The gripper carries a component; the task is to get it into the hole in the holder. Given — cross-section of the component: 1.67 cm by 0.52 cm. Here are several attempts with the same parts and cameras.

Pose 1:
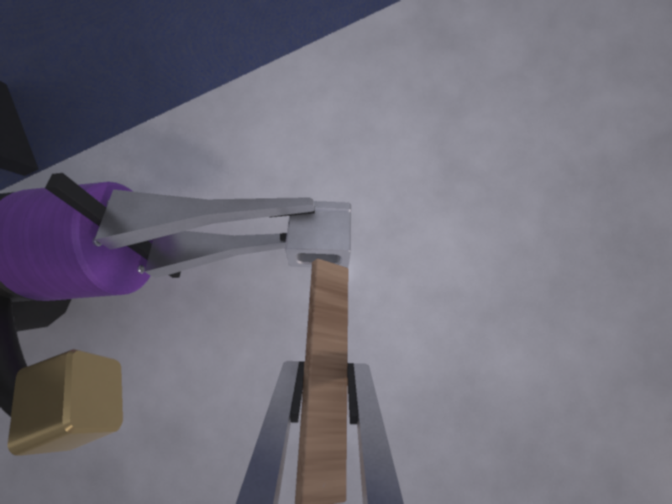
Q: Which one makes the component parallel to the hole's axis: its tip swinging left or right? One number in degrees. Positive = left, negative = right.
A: 0

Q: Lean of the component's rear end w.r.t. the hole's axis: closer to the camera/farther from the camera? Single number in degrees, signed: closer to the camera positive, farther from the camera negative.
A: 0

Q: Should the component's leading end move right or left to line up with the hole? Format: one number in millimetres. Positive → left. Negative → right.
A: +5.9

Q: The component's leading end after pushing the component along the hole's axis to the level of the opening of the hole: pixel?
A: (331, 239)

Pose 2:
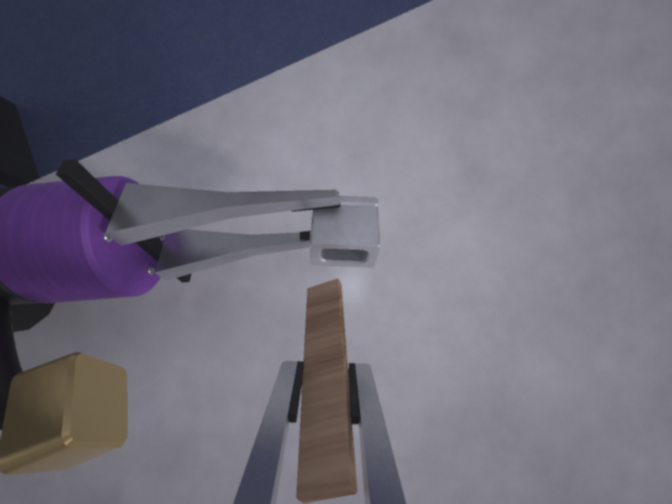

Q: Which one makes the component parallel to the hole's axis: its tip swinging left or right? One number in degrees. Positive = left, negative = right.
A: -3

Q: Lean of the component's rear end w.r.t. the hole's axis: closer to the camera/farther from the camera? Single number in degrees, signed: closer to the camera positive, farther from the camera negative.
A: +21

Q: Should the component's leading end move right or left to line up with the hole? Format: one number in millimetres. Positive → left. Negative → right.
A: -9.1

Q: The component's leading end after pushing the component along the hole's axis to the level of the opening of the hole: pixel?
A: (325, 264)

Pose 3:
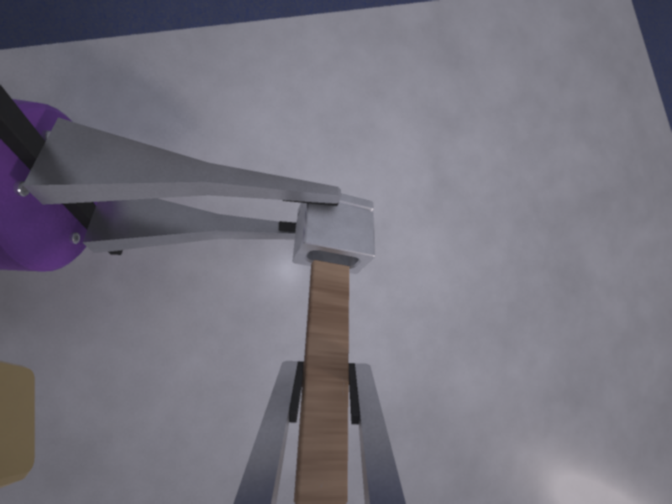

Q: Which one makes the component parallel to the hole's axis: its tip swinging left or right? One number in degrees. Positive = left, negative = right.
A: 0

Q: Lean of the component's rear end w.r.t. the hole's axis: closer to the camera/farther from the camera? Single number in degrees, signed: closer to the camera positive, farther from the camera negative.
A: 0

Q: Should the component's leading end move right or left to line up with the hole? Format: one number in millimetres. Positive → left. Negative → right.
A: -1.0

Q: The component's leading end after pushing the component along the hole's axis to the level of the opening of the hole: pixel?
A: (330, 259)

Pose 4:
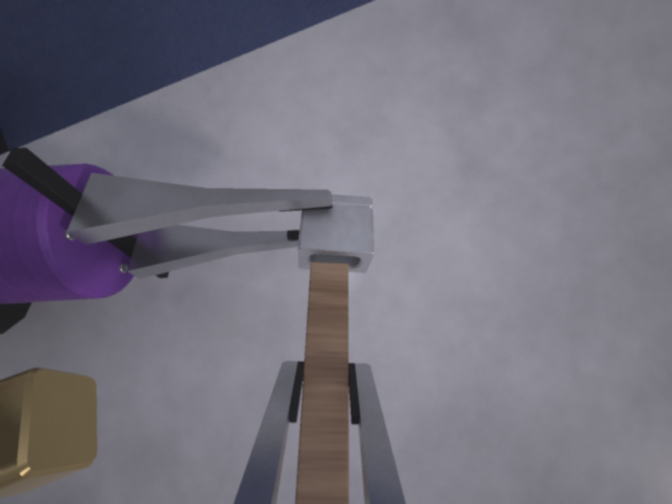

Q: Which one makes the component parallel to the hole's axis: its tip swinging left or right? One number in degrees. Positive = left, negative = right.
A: 0

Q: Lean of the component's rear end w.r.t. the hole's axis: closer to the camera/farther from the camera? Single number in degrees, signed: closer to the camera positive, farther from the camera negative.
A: 0

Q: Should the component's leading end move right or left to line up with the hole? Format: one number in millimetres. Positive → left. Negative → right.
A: -2.3

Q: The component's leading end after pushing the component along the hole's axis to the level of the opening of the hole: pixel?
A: (329, 259)

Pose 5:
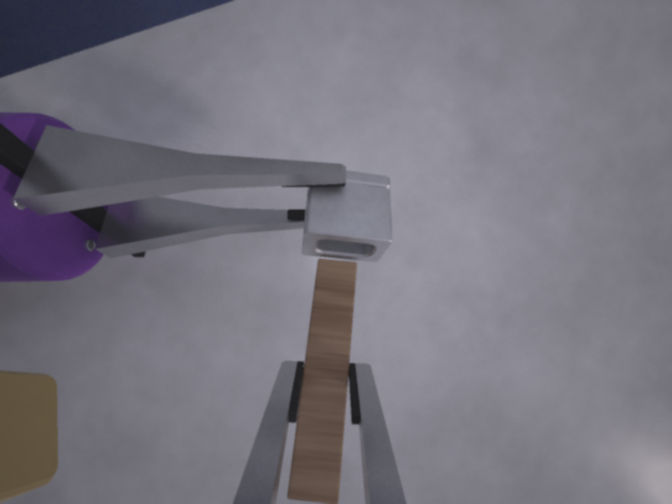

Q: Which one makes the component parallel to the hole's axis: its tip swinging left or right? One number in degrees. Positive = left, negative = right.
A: +4

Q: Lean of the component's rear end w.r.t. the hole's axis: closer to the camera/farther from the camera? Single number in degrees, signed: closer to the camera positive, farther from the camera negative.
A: -2

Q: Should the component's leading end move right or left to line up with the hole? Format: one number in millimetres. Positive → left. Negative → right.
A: -2.7

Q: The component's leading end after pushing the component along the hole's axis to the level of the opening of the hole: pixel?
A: (337, 260)

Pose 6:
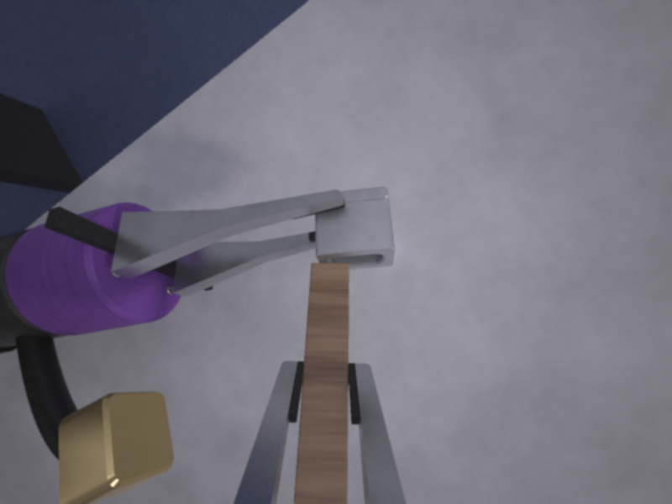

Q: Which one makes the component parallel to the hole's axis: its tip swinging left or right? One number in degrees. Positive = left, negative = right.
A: +4

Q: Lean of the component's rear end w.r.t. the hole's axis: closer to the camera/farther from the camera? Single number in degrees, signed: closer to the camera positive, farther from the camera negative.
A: +5

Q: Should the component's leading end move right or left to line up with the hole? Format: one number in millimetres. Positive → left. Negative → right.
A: -11.6

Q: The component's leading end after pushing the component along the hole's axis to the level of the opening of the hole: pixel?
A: (330, 263)

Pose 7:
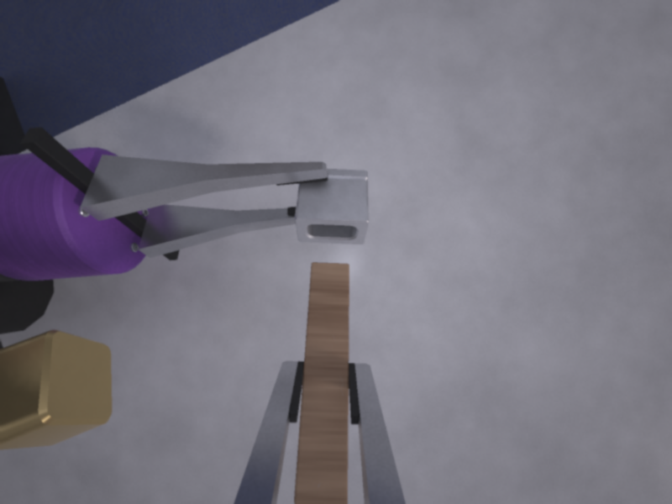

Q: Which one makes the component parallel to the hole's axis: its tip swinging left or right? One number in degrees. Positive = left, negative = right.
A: 0

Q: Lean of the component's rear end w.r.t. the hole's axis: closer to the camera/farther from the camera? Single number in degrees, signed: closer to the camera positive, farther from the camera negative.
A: 0

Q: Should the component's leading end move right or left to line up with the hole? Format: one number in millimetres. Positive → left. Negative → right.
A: 0.0

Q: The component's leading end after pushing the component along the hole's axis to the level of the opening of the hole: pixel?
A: (331, 232)

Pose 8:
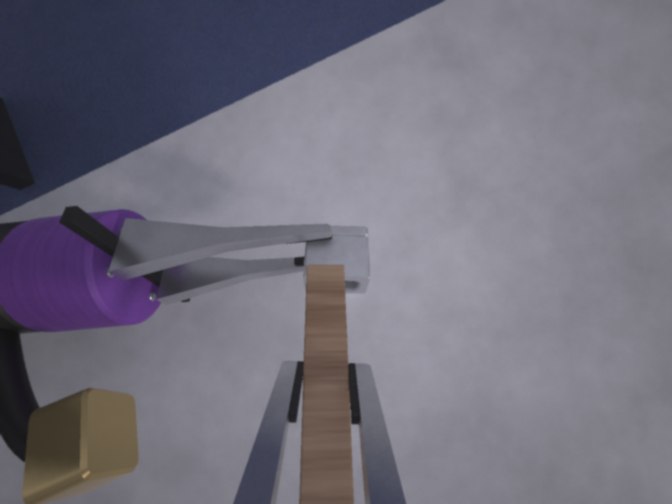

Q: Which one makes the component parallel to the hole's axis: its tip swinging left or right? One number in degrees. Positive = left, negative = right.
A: -2

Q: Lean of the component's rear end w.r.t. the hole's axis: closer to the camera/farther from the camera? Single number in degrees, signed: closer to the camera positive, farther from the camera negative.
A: +2

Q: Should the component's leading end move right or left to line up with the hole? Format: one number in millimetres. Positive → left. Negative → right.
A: -5.3

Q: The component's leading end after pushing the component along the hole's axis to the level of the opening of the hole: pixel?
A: (325, 265)
